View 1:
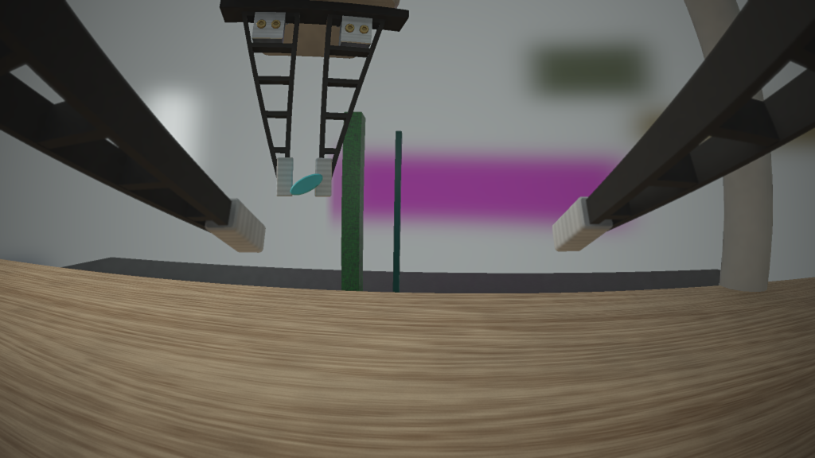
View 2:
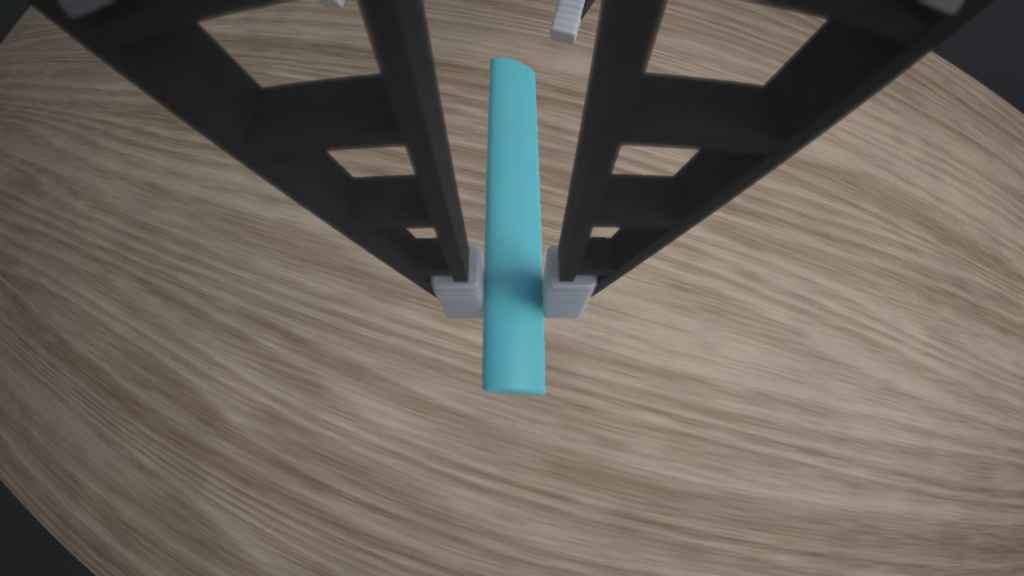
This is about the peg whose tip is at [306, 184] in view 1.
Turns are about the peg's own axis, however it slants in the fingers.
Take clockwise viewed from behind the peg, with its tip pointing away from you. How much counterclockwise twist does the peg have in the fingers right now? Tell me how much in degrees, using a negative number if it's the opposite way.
-28
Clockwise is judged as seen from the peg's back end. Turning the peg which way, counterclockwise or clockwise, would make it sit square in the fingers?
Counterclockwise
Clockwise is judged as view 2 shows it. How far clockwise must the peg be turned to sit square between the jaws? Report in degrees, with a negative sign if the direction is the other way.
-28
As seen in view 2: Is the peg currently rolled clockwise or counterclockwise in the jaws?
Clockwise
